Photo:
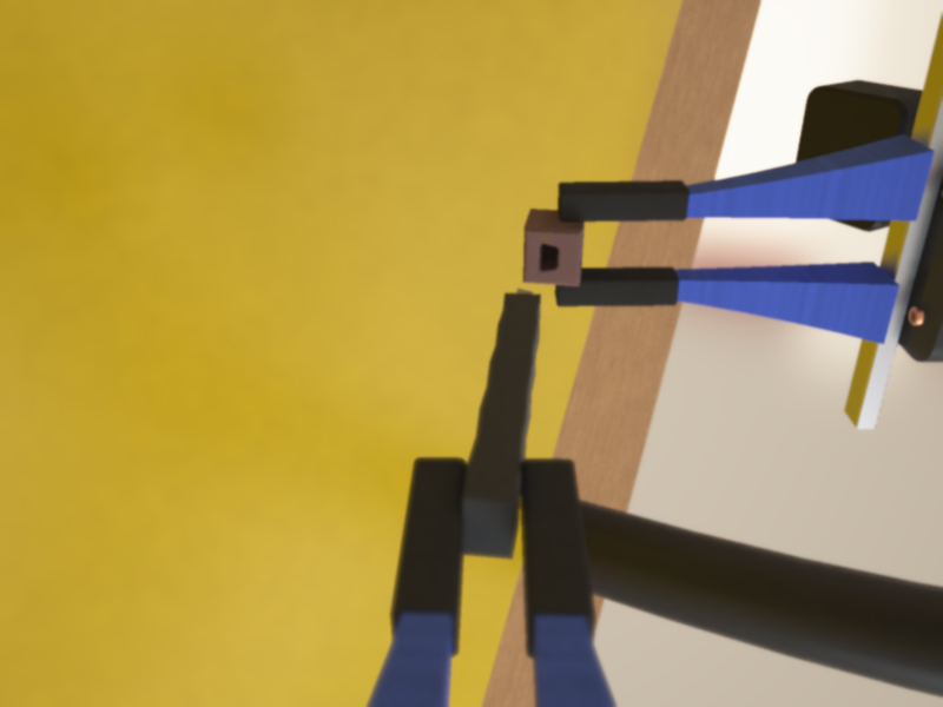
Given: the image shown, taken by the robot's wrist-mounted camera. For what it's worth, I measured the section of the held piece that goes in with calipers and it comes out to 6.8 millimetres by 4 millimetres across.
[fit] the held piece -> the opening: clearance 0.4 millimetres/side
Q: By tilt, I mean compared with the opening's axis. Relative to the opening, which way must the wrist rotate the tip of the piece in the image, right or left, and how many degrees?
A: Right, 3 degrees

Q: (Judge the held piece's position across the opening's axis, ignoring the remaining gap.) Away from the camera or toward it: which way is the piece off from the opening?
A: away

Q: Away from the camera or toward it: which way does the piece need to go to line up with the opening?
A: toward

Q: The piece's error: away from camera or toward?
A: Away from the camera.

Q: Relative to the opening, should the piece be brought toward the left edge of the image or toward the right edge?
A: It should be brought toward the right edge.

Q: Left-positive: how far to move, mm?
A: -3.2 mm

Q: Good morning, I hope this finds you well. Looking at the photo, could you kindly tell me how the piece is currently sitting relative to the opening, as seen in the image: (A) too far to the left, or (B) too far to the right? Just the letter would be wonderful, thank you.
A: A
